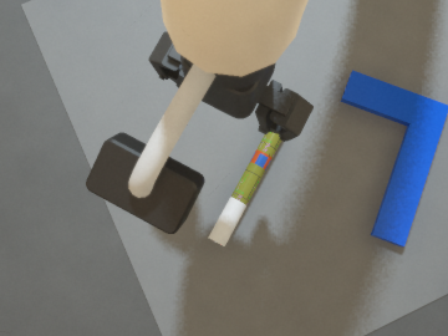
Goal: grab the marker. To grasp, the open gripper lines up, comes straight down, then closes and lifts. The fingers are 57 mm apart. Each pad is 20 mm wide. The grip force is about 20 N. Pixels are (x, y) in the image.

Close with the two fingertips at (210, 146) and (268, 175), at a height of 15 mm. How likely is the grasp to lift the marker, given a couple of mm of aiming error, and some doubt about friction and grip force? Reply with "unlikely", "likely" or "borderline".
unlikely
